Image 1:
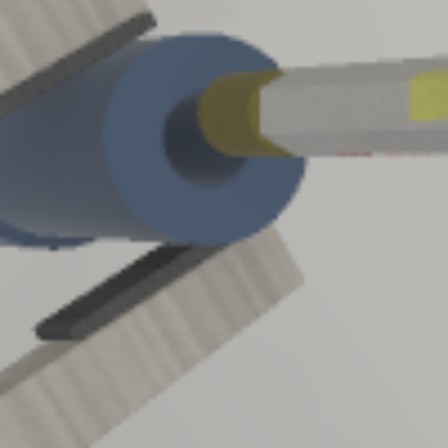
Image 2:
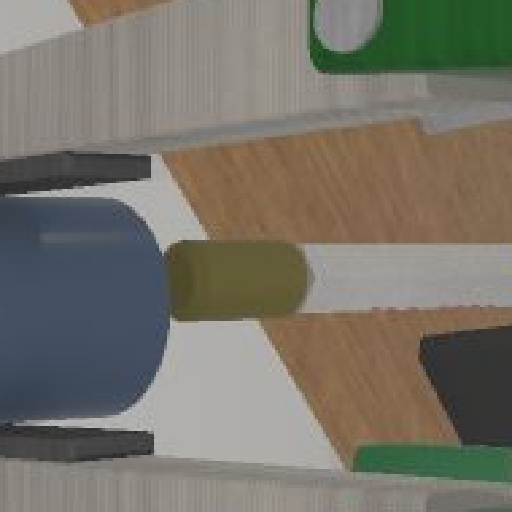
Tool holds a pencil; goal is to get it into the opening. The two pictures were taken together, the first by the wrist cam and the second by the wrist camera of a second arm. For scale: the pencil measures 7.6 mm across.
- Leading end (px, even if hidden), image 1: [234, 115]
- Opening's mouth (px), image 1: [208, 139]
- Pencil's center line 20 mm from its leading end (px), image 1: [324, 111]
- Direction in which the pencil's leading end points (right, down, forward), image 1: [-0.58, -0.05, 0.81]
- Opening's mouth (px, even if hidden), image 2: [98, 308]
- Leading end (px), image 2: [174, 281]
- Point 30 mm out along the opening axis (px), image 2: [342, 301]
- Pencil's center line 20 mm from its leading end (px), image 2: [333, 278]
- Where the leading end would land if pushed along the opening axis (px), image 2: [96, 282]
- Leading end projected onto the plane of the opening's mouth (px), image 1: [198, 116]
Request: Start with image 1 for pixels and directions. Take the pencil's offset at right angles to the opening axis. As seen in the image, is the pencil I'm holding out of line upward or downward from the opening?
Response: upward
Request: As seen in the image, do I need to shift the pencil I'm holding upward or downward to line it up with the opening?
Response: downward
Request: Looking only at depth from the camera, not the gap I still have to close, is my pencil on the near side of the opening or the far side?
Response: It's on the near side.
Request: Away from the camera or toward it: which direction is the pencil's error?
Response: Toward the camera.
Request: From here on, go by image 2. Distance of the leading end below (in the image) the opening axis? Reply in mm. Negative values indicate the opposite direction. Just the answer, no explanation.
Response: -2.3
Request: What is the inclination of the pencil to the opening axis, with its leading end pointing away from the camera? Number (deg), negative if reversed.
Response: 0
